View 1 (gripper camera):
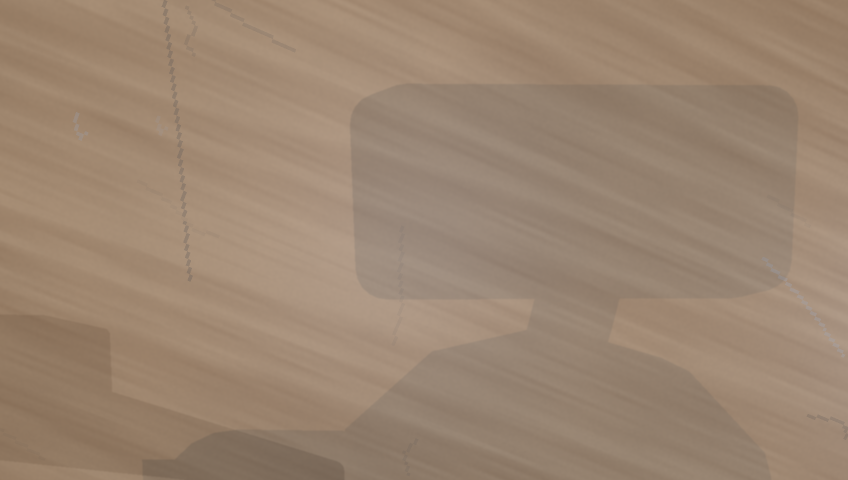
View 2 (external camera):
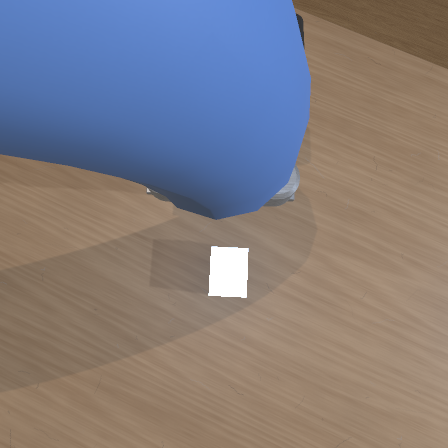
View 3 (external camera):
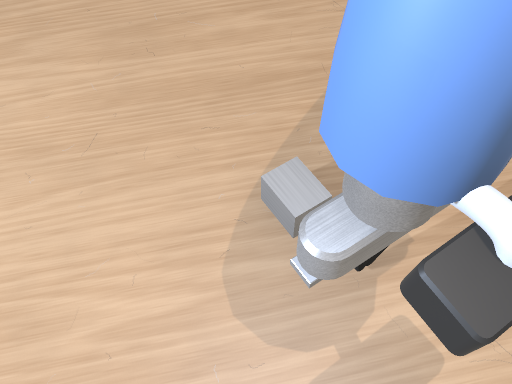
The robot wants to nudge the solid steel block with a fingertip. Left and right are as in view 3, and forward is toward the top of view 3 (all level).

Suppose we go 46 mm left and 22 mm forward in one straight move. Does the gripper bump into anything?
Yes.
